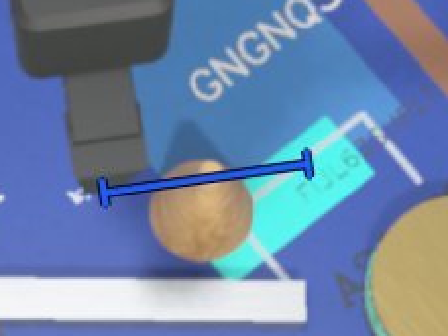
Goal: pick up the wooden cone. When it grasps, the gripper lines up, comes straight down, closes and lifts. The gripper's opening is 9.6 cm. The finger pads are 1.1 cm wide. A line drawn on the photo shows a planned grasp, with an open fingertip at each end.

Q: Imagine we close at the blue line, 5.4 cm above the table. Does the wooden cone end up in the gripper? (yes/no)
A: yes
